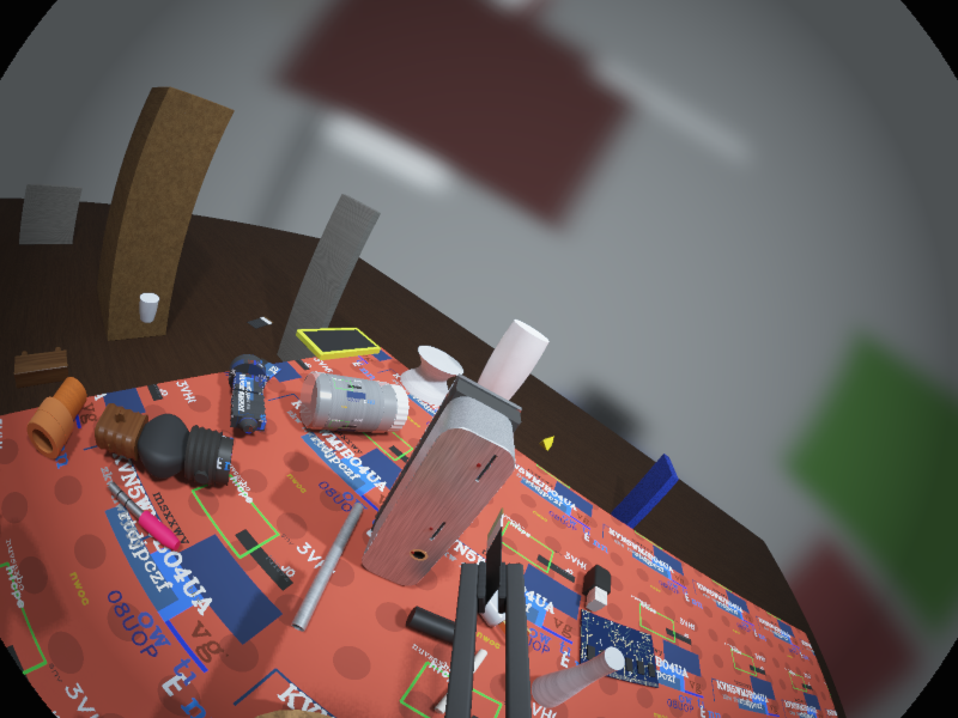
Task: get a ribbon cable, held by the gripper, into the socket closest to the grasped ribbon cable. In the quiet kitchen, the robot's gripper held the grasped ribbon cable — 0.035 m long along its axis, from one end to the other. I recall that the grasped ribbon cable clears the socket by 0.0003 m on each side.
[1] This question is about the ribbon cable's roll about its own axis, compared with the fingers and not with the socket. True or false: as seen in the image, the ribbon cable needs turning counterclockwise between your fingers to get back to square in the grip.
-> True
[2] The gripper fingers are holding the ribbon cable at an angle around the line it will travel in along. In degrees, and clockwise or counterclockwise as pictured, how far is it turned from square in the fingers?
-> 19 degrees, clockwise
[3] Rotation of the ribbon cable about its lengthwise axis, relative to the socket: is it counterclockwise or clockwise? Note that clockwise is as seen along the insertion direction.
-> counterclockwise
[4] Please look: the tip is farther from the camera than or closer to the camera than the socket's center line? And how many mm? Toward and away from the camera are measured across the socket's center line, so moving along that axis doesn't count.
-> 3.8 mm farther
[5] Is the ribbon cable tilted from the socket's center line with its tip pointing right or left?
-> right
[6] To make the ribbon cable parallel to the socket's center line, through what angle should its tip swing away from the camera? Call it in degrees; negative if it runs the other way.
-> -1
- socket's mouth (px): (486,468)
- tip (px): (495,521)
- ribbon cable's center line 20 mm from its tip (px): (493,561)
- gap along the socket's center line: 30.0 mm
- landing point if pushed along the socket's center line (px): (495,475)
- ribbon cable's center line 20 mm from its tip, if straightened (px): (494,562)
